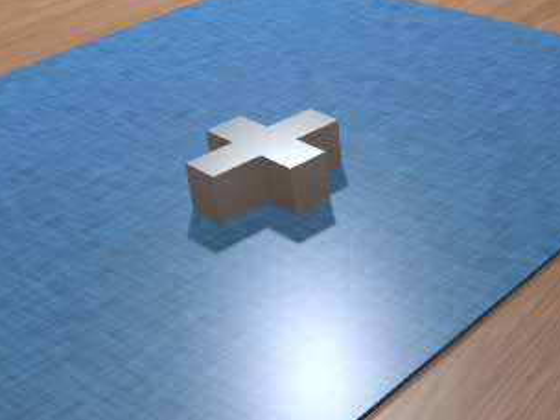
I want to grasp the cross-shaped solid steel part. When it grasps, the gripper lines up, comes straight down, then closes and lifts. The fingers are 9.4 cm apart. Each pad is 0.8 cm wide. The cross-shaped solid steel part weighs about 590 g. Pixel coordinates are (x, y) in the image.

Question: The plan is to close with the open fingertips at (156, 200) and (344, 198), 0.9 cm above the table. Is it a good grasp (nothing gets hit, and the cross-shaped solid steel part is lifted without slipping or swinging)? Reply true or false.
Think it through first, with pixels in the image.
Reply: Way in: clear.
The fingers overlap it by 1.8 cm from their tips.
They meet a corner or a slope.
That's too steep for friction to hold.
Answer: false
